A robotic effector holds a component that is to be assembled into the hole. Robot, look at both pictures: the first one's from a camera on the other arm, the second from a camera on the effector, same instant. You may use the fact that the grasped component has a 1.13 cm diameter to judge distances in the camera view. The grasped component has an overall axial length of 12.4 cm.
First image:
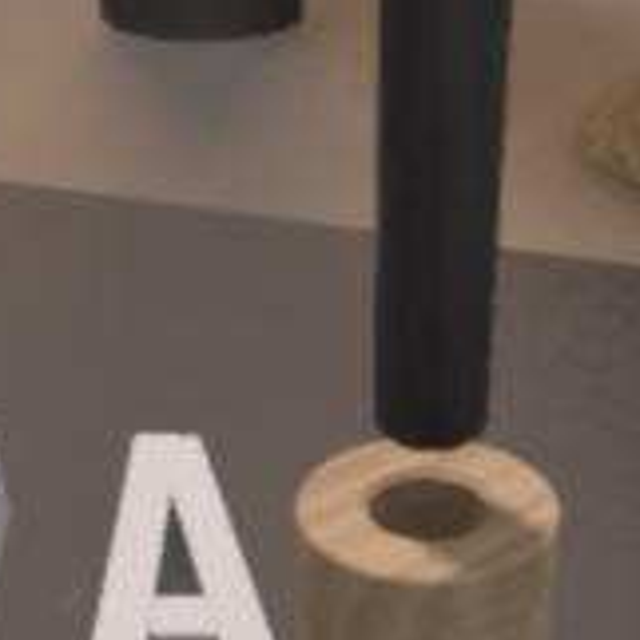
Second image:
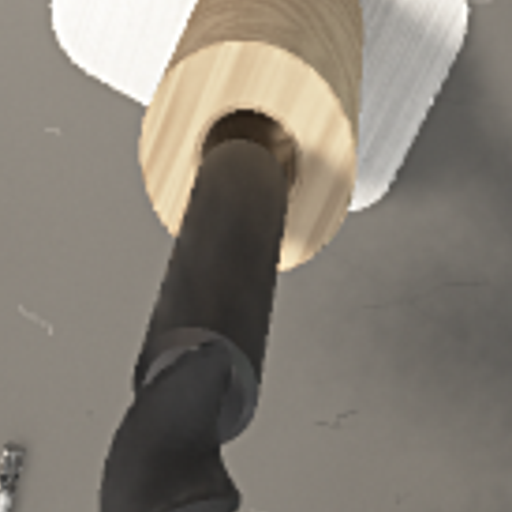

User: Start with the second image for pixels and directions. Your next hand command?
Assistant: It's lined up and straight, so slide it straight in.
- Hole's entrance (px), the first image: [428, 502]
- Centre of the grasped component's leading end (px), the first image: [430, 429]
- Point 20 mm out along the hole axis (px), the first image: [433, 325]
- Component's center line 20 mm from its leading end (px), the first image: [436, 239]
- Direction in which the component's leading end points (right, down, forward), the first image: [-0.02, 0.83, 0.56]
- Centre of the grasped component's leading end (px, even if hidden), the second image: [242, 188]
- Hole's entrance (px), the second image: [248, 165]
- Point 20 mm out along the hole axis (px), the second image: [235, 221]
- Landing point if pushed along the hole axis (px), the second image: [248, 165]
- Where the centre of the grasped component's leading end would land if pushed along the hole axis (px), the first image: [427, 502]
